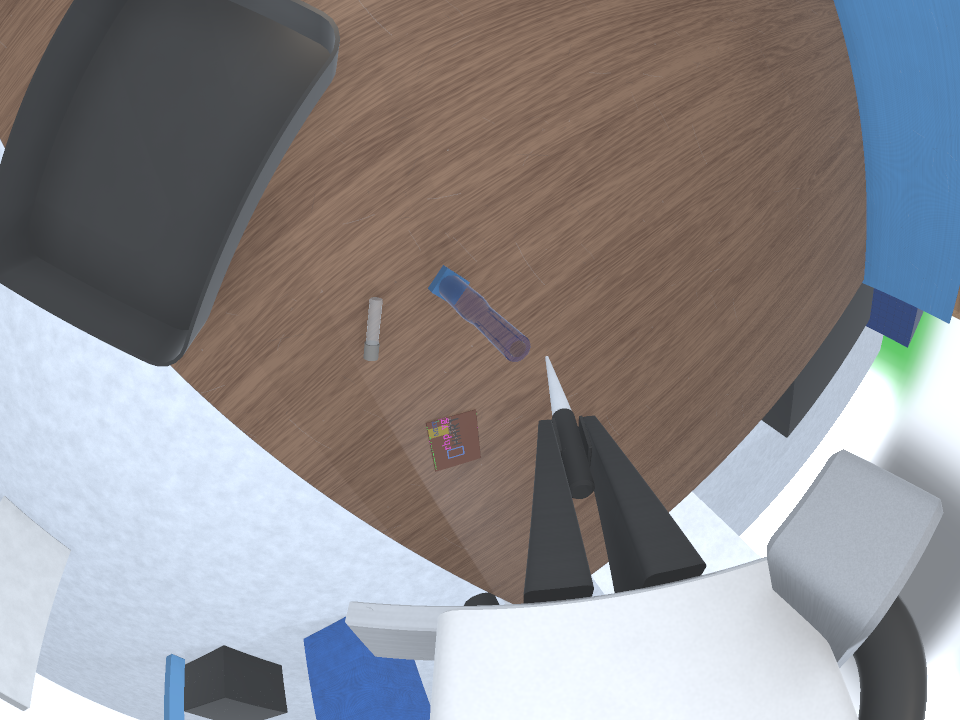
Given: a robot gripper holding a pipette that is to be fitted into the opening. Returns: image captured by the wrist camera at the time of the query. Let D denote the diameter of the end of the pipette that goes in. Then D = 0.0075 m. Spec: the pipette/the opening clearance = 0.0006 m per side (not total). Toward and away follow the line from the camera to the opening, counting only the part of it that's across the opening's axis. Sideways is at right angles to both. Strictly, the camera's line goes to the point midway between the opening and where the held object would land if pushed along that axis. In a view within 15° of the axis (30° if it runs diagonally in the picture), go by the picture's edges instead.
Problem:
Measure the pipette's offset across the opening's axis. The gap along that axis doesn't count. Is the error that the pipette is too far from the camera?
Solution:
Yes

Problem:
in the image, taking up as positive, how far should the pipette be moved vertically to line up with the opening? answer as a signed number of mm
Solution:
-6.1 mm

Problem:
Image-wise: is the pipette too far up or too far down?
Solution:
Too far up

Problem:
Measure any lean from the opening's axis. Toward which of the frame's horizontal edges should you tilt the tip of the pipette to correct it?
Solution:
Toward the bottom edge

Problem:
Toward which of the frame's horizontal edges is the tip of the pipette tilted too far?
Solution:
Toward the top edge

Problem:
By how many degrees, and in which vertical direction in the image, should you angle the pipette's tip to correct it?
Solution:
17° down

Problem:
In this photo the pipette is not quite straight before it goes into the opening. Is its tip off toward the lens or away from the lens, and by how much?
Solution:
Away from the lens, 14°
